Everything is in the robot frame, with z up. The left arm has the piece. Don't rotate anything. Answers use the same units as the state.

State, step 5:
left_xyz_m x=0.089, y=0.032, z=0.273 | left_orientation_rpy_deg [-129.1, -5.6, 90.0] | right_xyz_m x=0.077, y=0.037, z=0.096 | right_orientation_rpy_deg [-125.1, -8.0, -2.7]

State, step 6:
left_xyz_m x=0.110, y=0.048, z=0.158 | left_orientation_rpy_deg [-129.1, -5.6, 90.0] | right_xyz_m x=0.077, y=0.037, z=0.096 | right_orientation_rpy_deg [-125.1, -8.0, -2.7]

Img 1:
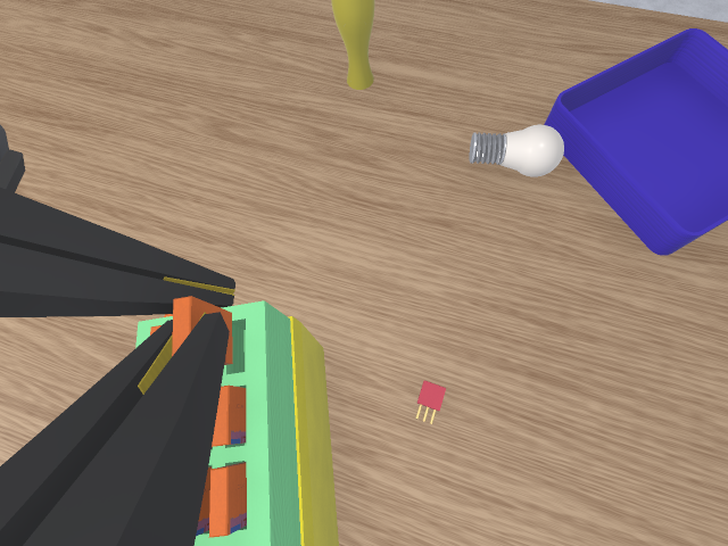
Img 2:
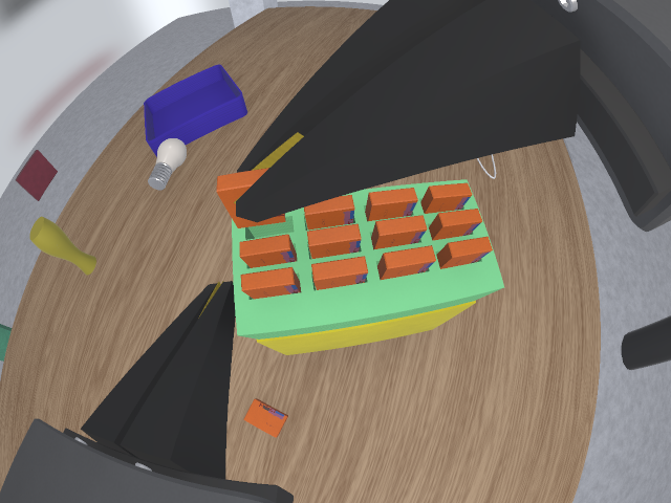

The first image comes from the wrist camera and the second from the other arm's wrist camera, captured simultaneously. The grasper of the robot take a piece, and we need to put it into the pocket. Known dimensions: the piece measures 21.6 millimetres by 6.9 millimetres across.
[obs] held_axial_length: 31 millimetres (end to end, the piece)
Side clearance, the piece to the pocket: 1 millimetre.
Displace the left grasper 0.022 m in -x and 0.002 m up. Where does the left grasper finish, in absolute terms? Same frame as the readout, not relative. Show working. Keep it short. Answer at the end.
Now at x=0.110, y=0.048, z=0.158
Move by x=-0.022, y=0.000, z=0.002
x: 0.110 - 0.022 = 0.088
y: 0.048 + 0.000 = 0.048
z: 0.158 + 0.002 = 0.160
Answer: x=0.088, y=0.048, z=0.160

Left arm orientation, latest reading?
[-129.1, -5.6, 90.0]

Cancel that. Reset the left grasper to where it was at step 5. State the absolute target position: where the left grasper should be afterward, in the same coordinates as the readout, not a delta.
x=0.089, y=0.032, z=0.273
